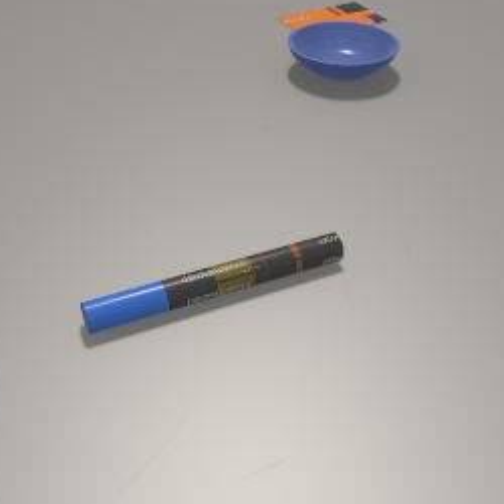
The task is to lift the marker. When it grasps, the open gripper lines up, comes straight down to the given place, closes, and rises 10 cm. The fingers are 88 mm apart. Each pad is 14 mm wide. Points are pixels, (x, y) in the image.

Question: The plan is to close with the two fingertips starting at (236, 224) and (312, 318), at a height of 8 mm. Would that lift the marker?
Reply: Yes.
